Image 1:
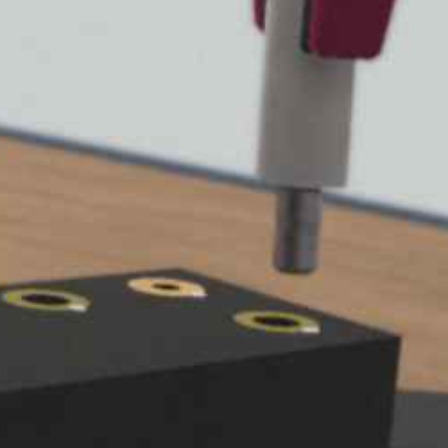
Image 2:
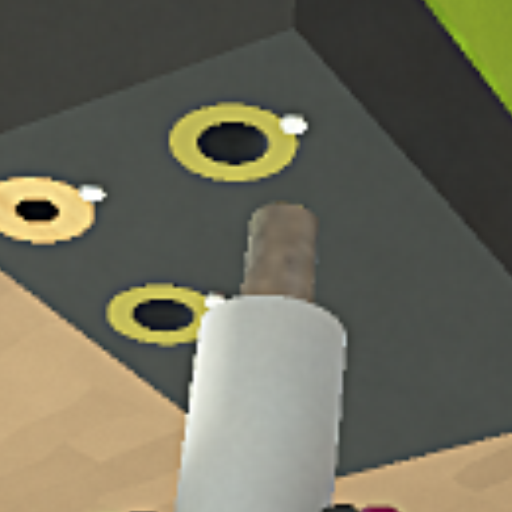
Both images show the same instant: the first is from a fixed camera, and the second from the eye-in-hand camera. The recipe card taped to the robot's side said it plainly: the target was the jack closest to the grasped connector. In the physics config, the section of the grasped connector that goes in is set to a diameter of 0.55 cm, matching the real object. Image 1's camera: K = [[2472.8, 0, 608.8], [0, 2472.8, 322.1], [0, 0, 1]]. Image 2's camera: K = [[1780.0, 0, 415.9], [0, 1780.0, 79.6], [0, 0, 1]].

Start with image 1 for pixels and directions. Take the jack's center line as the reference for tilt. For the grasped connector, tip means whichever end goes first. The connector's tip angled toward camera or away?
toward
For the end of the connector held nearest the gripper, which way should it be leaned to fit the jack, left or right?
right
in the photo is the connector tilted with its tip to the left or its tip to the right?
right
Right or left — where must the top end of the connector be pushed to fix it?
It must be pushed to the right.
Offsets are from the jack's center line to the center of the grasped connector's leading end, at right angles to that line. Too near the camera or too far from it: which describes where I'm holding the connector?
Too near the camera.
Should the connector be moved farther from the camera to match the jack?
Yes
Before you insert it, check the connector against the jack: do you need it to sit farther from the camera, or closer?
Farther
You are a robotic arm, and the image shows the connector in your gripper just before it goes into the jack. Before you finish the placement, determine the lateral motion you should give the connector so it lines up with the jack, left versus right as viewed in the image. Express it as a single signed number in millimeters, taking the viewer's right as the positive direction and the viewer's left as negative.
-2 mm
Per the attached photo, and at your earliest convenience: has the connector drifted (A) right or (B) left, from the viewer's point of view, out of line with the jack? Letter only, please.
A
